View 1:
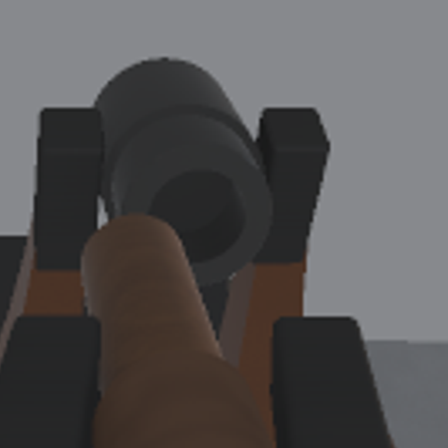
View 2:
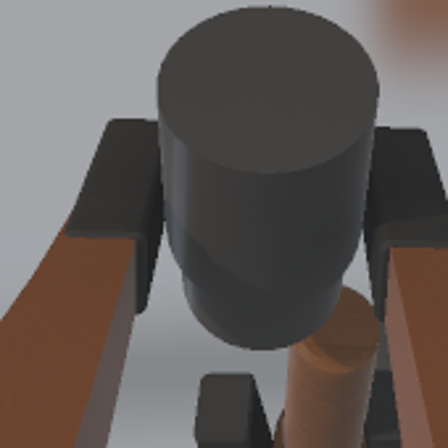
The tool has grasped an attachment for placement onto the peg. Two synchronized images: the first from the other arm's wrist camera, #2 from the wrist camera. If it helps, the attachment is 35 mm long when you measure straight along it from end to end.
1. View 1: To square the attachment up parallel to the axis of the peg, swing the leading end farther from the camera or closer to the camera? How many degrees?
0 degrees
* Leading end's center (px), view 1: [197, 216]
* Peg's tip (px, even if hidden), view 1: [131, 258]

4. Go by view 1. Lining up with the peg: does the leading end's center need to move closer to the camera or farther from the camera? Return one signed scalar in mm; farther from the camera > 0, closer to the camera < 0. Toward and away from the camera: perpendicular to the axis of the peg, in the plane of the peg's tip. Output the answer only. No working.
-3.8

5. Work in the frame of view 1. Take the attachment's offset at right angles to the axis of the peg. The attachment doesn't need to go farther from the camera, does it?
No, it doesn't.
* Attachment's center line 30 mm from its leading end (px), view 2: [267, 111]
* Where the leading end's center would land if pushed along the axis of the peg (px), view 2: [260, 322]
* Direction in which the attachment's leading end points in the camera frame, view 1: [0.20, 0.21, -0.96]
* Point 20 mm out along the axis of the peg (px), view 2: [346, 234]
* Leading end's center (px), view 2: [262, 270]
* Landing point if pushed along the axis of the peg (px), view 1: [214, 257]
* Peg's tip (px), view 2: [335, 323]

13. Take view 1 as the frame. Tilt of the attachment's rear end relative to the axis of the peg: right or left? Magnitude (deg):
0 degrees
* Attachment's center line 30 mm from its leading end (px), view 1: [165, 137]
